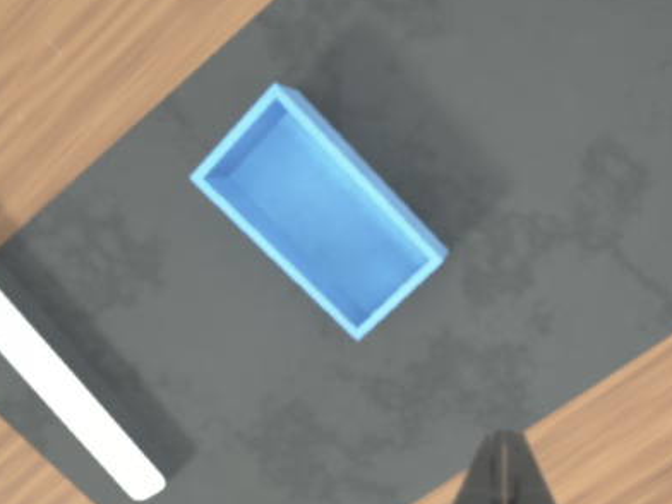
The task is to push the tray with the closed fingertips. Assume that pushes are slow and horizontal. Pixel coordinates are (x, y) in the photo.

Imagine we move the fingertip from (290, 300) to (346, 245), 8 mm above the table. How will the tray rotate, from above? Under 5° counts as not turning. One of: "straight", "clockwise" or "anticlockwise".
anticlockwise
